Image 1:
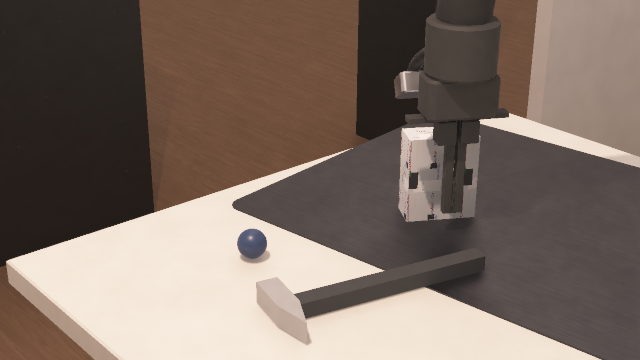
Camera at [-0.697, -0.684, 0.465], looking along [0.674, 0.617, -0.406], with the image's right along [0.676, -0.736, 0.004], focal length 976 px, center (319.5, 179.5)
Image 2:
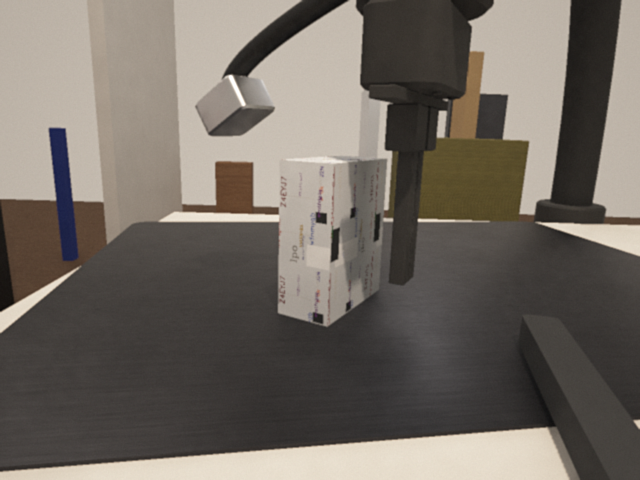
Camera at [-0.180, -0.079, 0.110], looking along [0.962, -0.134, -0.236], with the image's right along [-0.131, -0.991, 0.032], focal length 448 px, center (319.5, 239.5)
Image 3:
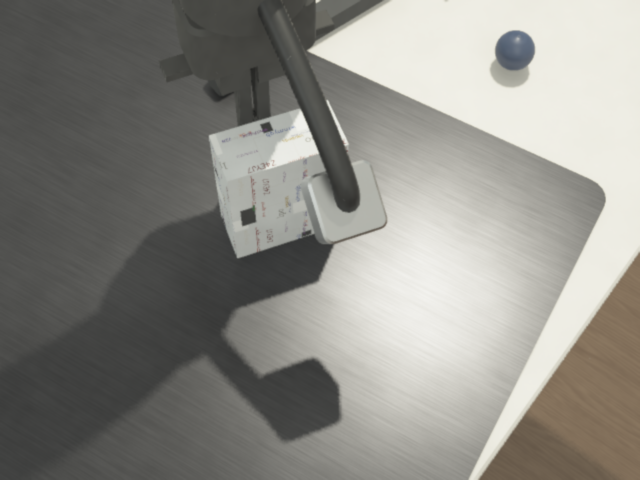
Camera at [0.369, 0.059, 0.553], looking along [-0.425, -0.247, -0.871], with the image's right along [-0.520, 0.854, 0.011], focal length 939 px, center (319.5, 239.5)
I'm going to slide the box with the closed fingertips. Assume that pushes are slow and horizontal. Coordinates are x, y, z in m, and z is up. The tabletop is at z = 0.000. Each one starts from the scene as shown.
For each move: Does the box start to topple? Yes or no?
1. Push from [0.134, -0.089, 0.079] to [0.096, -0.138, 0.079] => Yes
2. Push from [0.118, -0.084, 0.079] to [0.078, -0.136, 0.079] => Yes
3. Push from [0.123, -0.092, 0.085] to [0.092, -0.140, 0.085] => Yes
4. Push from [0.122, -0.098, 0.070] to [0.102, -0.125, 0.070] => Yes
